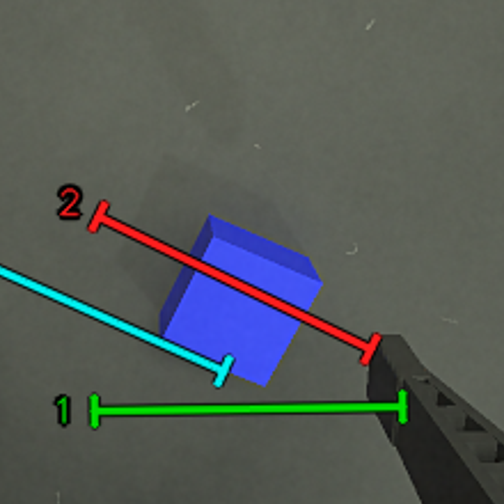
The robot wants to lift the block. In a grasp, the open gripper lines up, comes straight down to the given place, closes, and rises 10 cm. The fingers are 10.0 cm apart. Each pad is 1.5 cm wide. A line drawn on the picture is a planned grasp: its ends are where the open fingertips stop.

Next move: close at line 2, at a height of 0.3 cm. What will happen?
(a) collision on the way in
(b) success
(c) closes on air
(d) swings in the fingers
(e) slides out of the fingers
b
